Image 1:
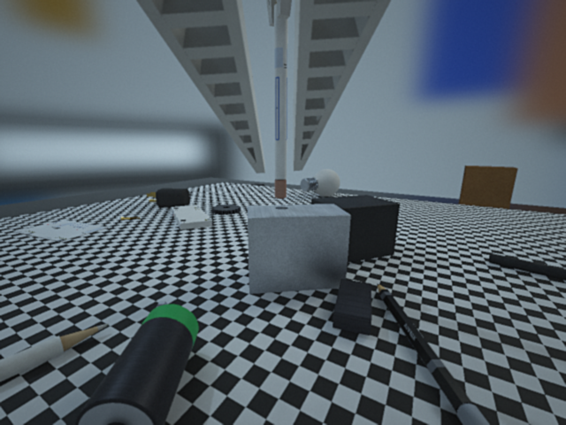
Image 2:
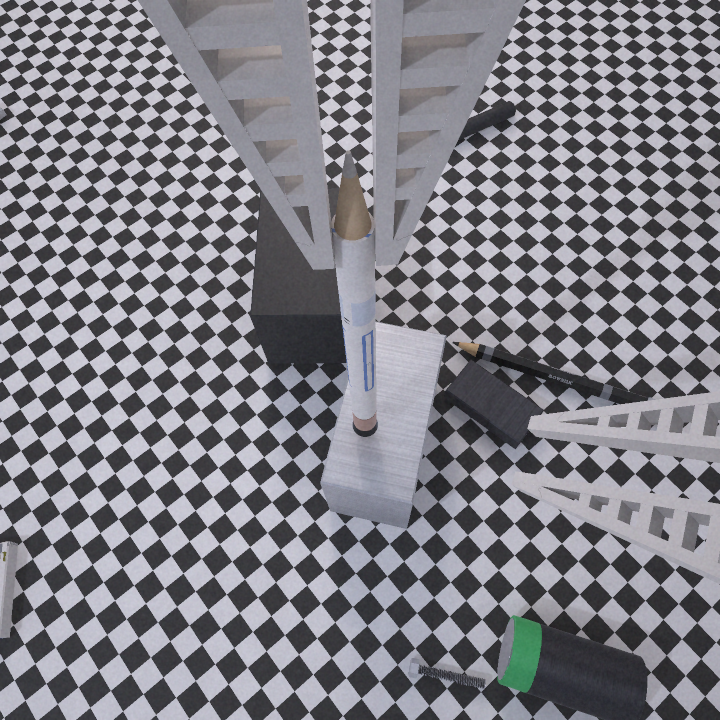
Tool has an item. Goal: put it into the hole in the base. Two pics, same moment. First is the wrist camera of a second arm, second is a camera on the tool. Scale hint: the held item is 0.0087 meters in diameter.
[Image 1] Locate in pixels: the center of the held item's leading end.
(280, 197)
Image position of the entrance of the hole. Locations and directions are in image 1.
(281, 208)
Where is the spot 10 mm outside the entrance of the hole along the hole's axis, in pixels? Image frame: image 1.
(281, 194)
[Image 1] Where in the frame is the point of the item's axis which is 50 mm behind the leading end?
(280, 127)
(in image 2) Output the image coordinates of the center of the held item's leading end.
(365, 420)
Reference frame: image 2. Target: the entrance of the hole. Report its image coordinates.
(365, 424)
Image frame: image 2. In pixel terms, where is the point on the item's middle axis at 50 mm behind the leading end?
(361, 368)
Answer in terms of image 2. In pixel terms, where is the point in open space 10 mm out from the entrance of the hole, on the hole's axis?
(364, 416)
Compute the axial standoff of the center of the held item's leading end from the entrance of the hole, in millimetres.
8 mm
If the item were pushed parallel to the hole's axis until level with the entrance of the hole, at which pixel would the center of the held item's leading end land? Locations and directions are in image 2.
(365, 427)
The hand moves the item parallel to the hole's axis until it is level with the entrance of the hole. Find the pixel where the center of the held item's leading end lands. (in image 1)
(280, 208)
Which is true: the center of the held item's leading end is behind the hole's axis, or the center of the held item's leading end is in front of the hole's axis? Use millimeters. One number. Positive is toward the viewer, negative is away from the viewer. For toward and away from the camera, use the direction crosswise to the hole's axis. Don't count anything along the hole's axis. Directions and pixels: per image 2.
1
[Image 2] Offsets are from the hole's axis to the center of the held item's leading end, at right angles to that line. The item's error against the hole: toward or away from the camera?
Toward
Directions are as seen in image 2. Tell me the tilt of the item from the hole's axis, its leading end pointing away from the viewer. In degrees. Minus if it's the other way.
0
